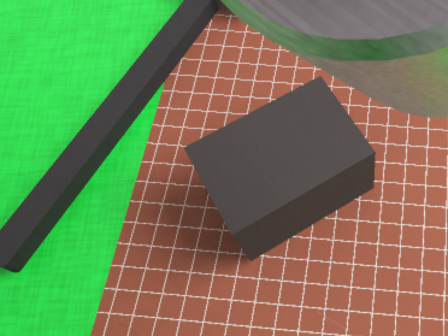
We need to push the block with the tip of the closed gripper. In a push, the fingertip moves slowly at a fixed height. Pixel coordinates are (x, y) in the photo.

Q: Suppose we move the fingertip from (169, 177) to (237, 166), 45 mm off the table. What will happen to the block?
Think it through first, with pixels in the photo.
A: In the photo, it goes mostly right.
The center of mass is at (285, 169). Projected to the push's height, it's at (282, 158).
The push's line passes through the center of mass.
Pushing right, through the center of mass, slides it with almost no turn.
Answer: It slides along with almost no turn.
